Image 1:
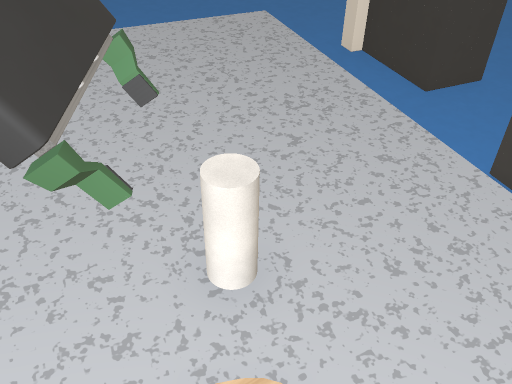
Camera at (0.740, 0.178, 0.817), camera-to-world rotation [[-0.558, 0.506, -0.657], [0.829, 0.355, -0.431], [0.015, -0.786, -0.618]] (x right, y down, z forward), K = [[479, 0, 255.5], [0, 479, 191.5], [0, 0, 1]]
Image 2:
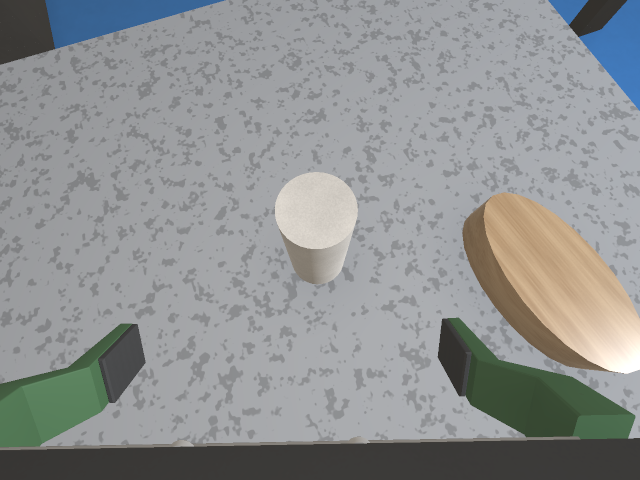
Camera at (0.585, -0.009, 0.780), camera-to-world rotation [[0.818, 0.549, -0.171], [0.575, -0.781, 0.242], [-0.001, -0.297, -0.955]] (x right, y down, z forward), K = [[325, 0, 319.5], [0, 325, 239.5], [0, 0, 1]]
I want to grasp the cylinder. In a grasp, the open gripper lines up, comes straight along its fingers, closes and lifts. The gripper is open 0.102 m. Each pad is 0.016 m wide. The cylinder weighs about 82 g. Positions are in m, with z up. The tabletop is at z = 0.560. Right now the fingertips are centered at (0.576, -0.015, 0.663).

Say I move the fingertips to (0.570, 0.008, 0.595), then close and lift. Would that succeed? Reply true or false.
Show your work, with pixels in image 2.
Open fingertips: (227, 301) and (407, 297)
Their height above the table: 0.035 m
Way in: clear.
Between the pads: nothing. They close 0.010 m to the side of it.
Answer: false
